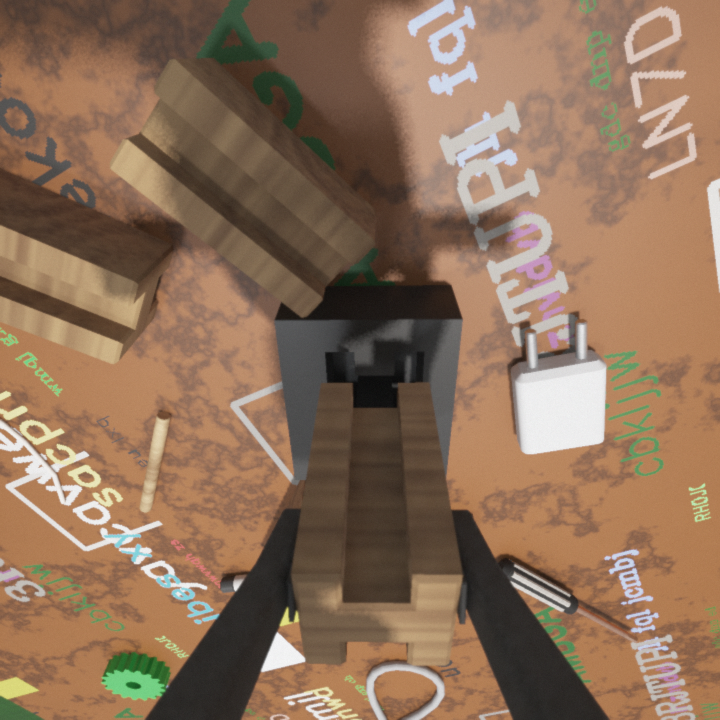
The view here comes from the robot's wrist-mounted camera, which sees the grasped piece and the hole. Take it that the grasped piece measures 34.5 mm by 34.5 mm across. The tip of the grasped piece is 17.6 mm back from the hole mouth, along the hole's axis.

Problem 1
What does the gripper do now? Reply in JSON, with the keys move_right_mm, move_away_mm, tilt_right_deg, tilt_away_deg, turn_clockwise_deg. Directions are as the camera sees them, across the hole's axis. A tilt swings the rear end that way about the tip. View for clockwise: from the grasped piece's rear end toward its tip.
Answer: {"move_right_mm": -0.1, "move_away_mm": 0.0, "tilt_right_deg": 0, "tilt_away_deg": 0, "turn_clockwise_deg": 0}

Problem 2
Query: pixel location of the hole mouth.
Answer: (374, 392)

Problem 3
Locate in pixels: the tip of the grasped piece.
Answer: (375, 422)

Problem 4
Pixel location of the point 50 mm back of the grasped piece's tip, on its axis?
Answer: (376, 549)

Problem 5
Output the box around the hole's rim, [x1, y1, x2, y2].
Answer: [325, 351, 424, 428]

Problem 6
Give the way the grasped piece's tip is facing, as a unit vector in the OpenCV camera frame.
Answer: [0.02, -0.54, 0.84]

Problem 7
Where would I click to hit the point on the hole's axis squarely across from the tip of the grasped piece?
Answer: (374, 422)

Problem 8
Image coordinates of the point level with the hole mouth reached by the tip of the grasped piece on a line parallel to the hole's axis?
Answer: (375, 392)

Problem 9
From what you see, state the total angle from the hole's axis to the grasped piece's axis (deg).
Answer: 0°

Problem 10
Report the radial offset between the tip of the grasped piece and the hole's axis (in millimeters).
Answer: 0.1 mm
